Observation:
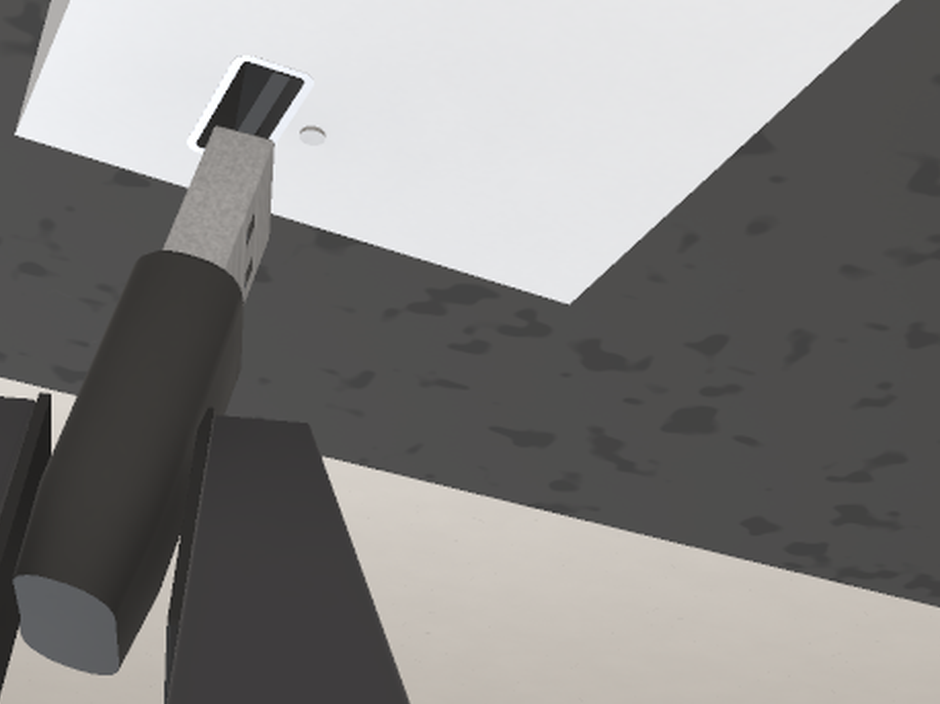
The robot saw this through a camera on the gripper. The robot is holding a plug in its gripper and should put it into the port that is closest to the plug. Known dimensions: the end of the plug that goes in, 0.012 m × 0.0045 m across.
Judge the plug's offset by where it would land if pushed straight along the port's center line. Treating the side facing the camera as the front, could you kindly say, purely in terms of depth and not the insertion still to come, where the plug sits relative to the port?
In front of it
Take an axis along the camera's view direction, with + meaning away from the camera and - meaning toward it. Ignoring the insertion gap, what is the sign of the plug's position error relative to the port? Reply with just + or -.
-
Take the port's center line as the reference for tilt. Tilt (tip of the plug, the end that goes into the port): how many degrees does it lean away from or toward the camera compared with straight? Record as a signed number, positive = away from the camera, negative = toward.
3°
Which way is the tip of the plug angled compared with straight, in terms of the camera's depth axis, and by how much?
Away from the camera, 3°
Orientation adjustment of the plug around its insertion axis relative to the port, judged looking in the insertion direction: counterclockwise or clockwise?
clockwise
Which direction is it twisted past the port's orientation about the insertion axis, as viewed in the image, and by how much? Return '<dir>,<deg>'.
counterclockwise,18
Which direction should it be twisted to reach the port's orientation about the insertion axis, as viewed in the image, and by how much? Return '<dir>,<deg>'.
clockwise,18
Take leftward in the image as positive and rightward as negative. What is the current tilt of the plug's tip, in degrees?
-10°
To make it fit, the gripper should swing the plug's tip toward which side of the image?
Left
